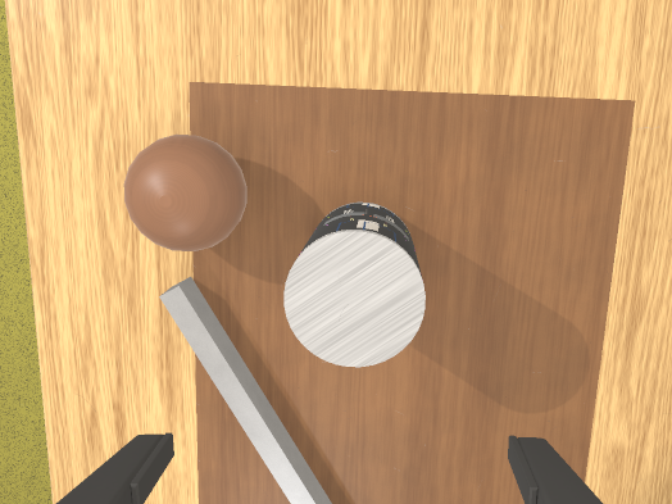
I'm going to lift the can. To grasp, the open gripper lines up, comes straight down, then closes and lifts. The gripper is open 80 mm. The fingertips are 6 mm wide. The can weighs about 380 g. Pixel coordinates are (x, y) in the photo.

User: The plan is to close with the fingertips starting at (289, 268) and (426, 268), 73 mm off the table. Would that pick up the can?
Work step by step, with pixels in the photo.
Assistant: Way in: clear.
The fingers overlap it by 37 mm from their tips.
Width at the pads: 72 mm
Once gripped, the pads press on it about 10° from head-on.
Weight: about 380 g
Center of mass: (358, 273), 8 mm horizontally from the middle of where it's gripped
The pads can hold that.
Answer: Yes
